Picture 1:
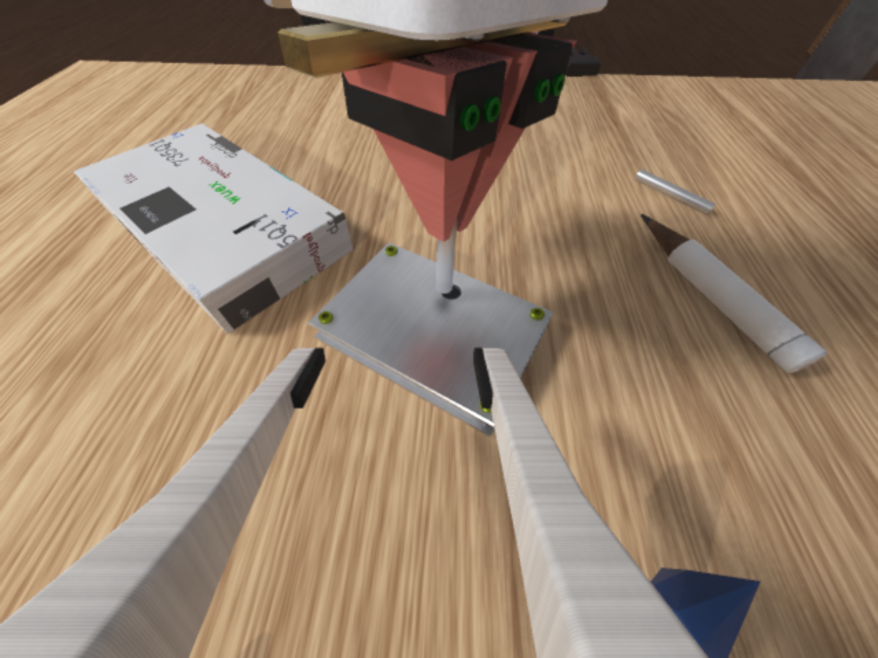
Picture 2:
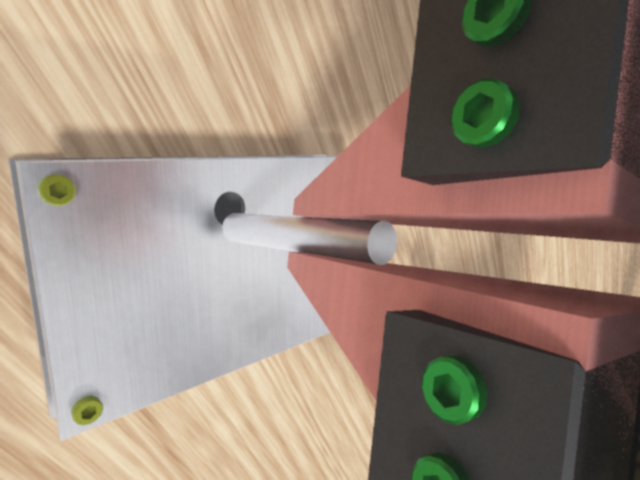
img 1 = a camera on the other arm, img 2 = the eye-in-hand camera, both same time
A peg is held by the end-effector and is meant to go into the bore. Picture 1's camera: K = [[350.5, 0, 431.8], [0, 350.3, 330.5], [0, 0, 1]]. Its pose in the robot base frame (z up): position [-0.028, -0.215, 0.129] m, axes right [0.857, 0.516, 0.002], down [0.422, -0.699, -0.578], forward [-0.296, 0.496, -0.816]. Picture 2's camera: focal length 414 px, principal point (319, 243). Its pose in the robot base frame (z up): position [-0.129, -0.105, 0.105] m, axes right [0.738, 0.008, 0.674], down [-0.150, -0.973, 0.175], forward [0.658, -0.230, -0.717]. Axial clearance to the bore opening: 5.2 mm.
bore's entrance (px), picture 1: (451, 291)
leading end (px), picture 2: (235, 227)
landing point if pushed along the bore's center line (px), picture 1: (443, 295)
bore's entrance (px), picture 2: (230, 209)
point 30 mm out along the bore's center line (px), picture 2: (307, 226)
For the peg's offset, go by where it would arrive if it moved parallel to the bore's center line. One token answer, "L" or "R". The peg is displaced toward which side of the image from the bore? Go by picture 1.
L
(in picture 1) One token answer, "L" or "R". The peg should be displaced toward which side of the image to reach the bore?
R
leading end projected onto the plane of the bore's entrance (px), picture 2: (224, 224)
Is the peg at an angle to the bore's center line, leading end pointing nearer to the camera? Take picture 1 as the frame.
yes
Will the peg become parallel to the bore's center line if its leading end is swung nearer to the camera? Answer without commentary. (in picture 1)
no
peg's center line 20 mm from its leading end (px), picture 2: (282, 232)
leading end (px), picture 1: (444, 287)
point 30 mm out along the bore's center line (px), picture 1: (455, 238)
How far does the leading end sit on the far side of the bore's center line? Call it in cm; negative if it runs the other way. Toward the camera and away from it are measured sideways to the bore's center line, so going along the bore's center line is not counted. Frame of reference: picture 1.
-0.3
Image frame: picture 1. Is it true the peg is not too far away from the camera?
Yes
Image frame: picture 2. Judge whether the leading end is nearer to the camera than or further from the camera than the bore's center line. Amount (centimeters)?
0.0 cm
